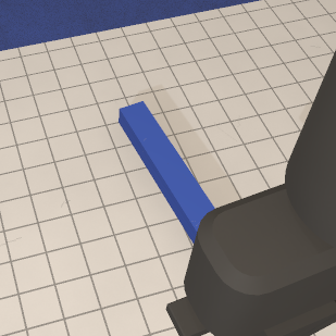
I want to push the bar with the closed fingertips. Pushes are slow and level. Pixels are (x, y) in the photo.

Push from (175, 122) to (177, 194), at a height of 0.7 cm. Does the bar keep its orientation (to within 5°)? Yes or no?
No
